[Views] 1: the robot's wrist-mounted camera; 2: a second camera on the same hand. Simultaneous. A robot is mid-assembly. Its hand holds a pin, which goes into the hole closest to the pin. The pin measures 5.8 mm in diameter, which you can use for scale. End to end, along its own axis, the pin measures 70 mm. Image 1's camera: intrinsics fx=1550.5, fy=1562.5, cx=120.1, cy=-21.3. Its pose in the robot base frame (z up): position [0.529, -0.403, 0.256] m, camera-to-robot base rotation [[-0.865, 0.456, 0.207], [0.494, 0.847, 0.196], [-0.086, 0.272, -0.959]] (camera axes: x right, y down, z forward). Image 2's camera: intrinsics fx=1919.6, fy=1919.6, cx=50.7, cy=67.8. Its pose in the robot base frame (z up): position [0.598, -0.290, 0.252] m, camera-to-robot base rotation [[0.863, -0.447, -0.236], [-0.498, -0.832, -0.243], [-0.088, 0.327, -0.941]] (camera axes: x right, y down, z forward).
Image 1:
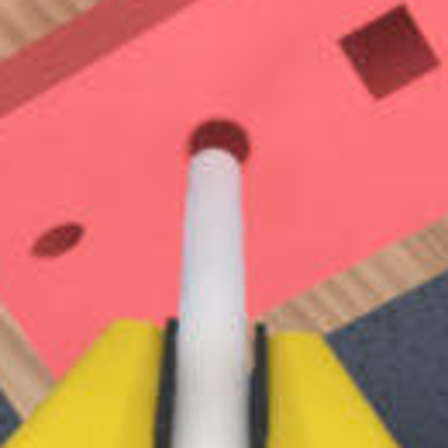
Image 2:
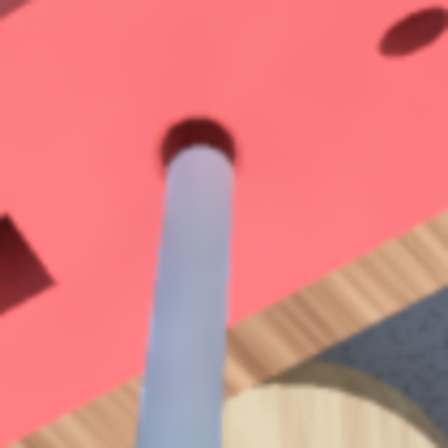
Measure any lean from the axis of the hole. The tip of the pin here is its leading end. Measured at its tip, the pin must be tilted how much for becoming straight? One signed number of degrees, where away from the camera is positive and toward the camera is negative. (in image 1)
-4°
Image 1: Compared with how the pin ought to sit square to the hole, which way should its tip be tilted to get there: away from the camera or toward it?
Toward it
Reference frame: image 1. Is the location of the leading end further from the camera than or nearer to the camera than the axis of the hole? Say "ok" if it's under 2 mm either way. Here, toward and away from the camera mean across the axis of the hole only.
ok
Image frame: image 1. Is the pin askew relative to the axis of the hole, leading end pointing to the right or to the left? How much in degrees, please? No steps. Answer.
Left, 1°
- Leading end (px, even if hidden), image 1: (214, 172)
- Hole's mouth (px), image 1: (218, 149)
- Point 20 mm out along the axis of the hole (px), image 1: (214, 223)
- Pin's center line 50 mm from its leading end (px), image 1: (211, 379)
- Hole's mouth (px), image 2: (198, 155)
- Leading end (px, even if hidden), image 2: (201, 174)
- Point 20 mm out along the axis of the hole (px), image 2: (194, 246)
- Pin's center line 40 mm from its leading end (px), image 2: (179, 429)
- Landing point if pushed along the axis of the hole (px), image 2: (202, 150)
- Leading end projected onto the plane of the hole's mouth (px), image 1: (215, 153)
